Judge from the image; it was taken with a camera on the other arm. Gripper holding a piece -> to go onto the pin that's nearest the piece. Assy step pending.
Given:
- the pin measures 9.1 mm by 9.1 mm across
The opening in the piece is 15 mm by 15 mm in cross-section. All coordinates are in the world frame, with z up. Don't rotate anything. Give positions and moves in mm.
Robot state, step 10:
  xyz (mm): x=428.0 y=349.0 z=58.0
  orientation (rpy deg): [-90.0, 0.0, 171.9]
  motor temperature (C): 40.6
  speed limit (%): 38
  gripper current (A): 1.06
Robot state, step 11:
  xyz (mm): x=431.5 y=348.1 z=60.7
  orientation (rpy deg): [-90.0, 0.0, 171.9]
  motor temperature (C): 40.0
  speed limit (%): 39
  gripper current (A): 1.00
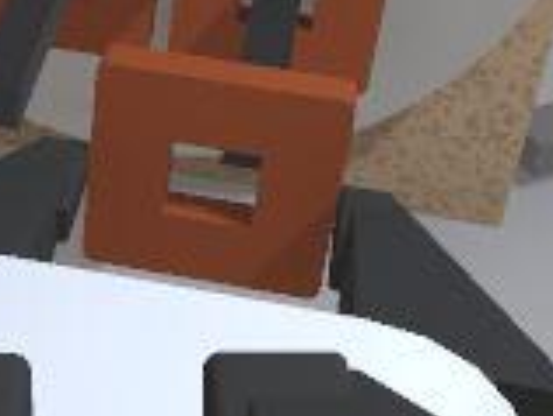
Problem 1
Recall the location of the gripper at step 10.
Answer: x=428.0 y=349.0 z=58.0
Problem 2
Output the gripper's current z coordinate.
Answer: 60.7
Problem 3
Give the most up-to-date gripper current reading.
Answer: 1.00 A
